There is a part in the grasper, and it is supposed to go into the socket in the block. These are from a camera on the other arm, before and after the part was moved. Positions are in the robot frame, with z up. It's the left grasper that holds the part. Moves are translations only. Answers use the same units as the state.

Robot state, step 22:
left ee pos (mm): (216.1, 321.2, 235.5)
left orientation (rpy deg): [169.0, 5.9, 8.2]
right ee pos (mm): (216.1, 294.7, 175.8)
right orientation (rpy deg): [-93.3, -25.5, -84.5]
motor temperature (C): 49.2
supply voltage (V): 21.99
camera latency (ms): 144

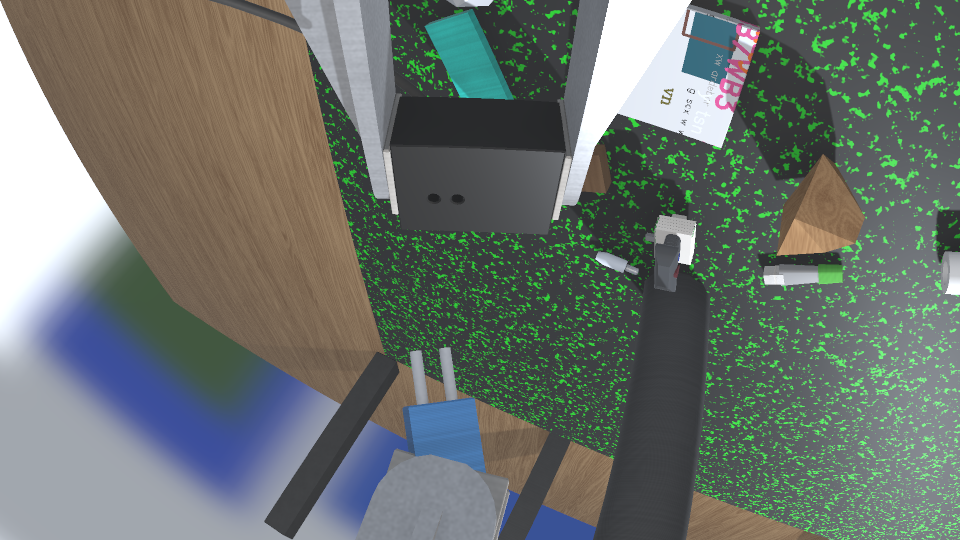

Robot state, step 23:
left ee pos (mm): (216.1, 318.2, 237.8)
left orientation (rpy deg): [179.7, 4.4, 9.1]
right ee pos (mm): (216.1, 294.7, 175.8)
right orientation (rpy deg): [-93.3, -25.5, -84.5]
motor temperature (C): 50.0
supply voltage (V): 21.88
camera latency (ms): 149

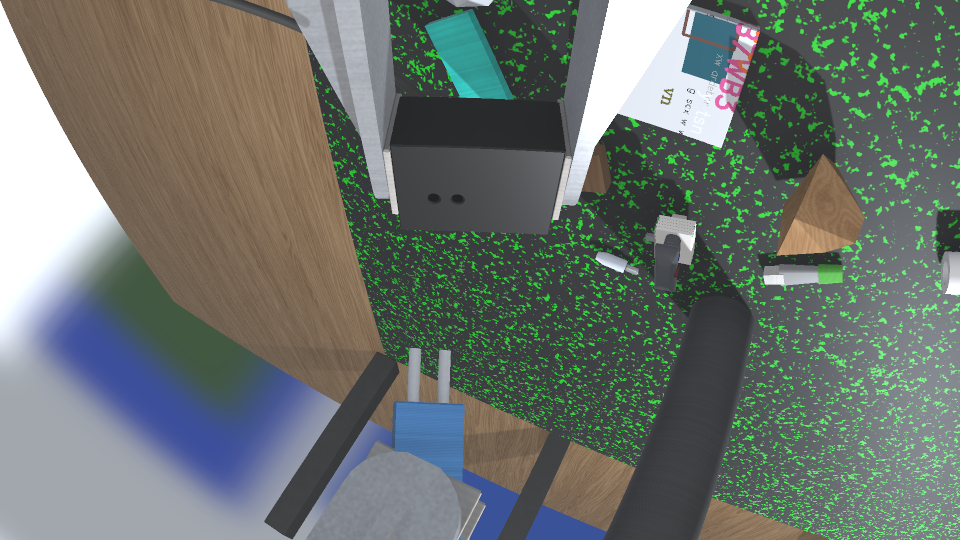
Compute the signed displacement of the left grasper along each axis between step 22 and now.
(0.0, -3.0, 2.3)

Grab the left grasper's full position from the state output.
(216.1, 318.2, 237.8)
